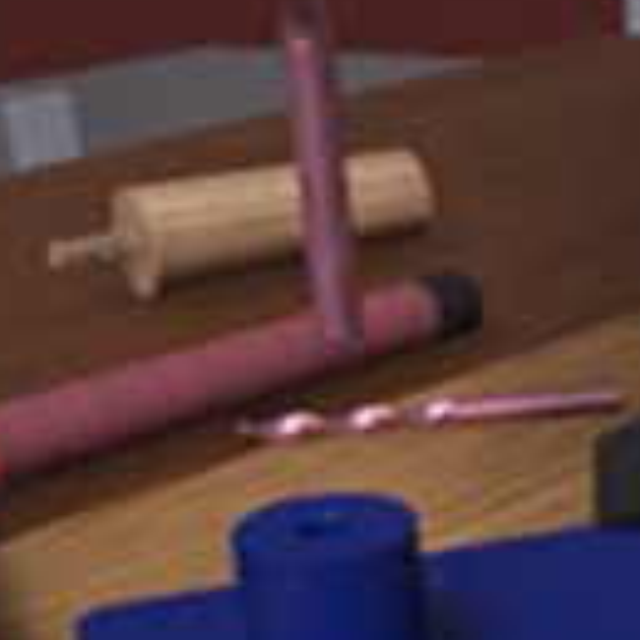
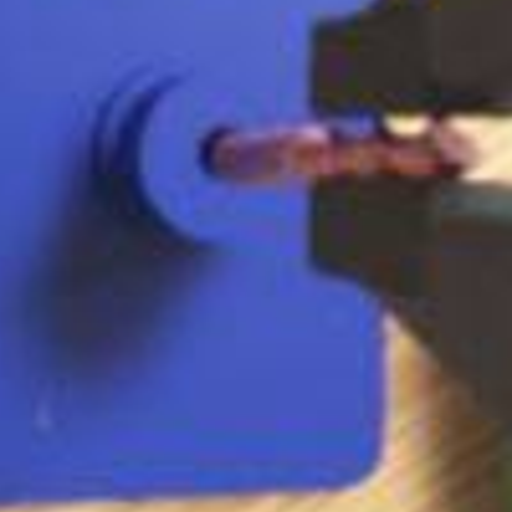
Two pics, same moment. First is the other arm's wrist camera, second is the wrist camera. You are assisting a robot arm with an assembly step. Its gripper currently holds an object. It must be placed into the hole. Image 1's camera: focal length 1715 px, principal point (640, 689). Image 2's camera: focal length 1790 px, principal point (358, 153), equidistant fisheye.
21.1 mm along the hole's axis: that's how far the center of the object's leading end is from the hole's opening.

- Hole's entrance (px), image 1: (324, 525)
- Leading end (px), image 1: (341, 337)
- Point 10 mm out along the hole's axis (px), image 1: (313, 441)
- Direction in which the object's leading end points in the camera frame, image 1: [0.02, 0.87, 0.49]
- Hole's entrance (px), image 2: (225, 156)
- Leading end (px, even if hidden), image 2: (232, 160)
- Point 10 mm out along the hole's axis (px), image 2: (245, 157)
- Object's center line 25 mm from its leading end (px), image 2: (294, 156)
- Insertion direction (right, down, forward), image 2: [-0.31, -0.01, 0.95]
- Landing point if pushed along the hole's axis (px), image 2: (189, 157)
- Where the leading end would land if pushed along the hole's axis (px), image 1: (362, 518)
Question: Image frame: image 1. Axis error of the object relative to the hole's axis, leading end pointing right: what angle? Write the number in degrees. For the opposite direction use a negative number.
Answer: 0
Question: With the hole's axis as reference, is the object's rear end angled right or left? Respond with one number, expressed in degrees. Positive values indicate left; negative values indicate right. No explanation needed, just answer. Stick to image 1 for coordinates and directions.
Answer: 0
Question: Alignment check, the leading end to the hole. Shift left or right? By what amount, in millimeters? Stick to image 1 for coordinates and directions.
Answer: 4 mm left
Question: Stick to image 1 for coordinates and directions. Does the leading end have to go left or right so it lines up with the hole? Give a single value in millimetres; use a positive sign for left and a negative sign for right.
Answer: 4
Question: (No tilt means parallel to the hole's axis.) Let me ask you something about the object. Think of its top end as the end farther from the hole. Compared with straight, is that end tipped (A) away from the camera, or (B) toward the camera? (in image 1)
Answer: B
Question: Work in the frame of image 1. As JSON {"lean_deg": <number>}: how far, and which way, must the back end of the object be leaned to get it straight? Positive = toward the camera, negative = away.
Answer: {"lean_deg": -2}
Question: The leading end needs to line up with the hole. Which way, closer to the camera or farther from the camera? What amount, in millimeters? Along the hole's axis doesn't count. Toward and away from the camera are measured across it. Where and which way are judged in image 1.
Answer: 1 mm closer
